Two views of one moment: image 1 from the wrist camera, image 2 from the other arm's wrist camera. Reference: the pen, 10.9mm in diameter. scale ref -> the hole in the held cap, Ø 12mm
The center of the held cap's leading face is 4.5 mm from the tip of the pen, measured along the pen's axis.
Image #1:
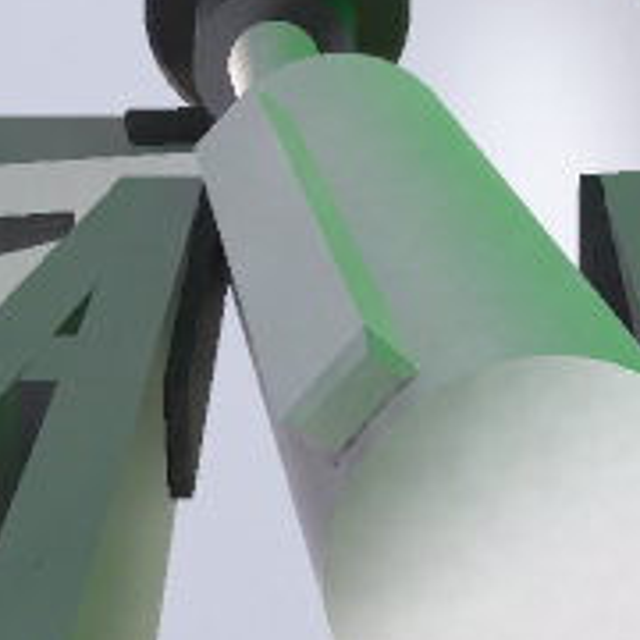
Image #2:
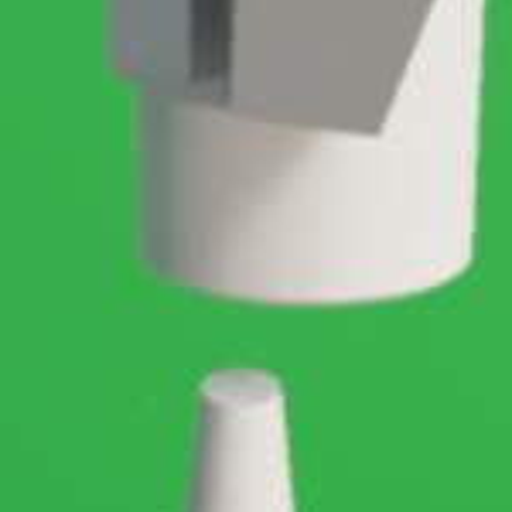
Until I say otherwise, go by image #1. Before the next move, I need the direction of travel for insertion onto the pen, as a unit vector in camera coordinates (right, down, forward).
[-0.05, -0.16, 0.99]

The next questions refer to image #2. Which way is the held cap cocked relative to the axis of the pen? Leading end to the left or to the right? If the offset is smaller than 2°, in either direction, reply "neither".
neither

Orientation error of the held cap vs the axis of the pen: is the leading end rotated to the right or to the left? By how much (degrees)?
1° right

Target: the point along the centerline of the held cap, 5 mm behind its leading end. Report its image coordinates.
(305, 137)

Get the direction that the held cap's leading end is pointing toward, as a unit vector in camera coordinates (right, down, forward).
[0.00, 0.94, 0.34]

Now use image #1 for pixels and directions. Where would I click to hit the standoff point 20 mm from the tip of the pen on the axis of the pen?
(266, 228)

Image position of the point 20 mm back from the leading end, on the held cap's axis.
(406, 314)

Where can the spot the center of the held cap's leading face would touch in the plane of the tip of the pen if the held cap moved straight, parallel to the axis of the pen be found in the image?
(334, 154)

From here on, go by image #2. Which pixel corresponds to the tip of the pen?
(240, 387)

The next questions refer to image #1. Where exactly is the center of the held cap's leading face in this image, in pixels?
(335, 179)

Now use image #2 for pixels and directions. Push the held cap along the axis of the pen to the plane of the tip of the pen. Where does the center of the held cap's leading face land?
(300, 349)

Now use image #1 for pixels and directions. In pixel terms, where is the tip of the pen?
(272, 108)

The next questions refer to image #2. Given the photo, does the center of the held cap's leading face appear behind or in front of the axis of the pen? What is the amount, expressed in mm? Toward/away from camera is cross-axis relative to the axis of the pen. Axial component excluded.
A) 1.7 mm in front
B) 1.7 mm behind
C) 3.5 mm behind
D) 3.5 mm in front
C

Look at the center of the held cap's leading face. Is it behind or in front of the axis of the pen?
Behind

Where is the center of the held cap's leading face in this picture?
(303, 254)

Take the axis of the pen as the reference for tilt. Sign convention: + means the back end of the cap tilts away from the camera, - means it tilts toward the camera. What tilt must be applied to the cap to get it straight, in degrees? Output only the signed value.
-8

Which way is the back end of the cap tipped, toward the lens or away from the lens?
Away from the lens
